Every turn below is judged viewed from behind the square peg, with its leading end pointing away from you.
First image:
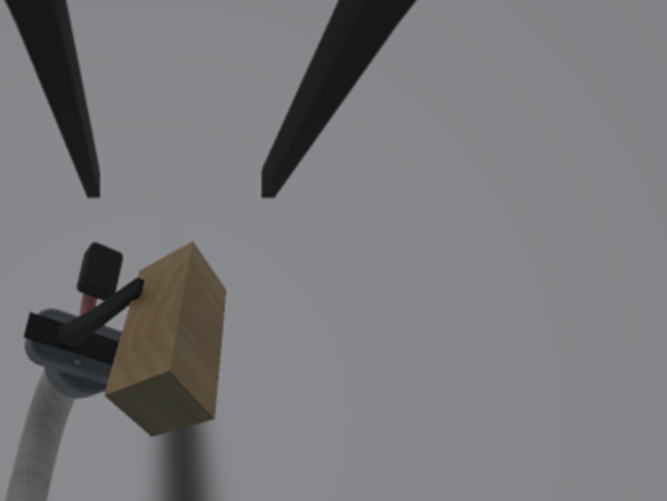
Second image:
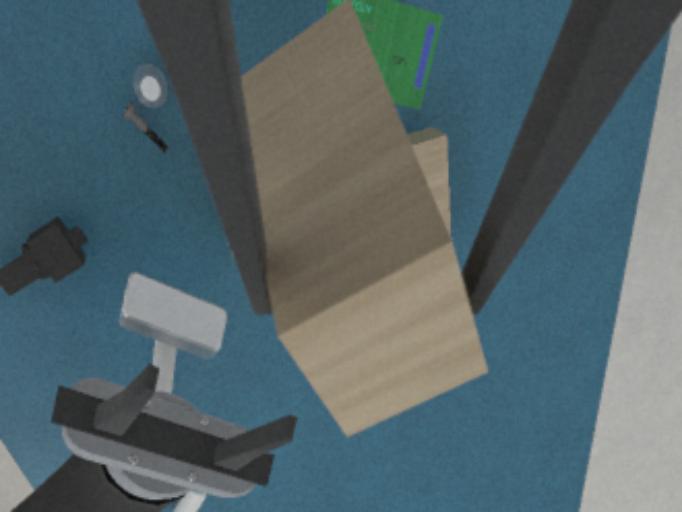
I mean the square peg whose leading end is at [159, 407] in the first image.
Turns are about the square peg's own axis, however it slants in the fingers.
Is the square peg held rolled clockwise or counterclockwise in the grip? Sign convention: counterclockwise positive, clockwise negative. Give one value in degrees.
25

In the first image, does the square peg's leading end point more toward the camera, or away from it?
toward
